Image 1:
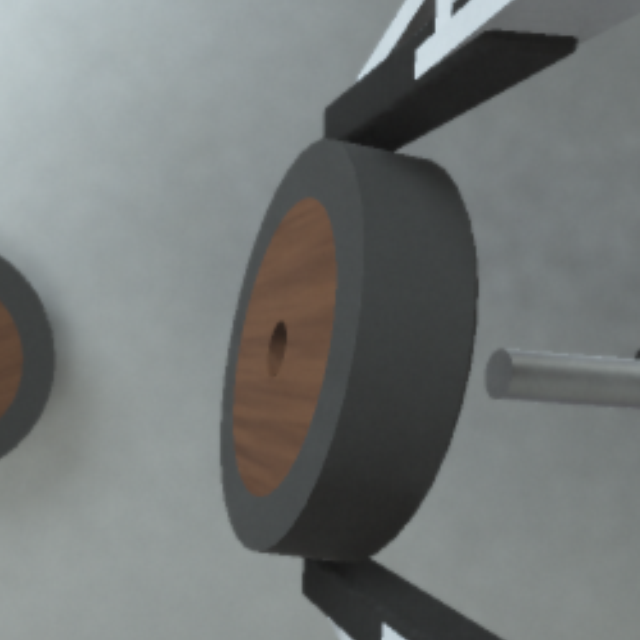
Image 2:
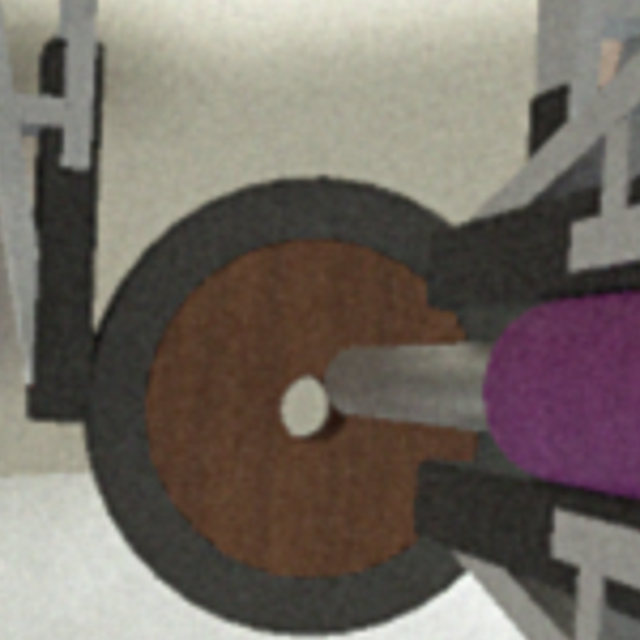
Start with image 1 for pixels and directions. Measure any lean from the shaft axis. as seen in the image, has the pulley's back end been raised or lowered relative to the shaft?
it's been raised.
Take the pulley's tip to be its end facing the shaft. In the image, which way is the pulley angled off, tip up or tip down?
Tip down
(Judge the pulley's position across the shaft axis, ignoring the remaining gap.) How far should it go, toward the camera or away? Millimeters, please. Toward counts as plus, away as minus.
+3.0 mm
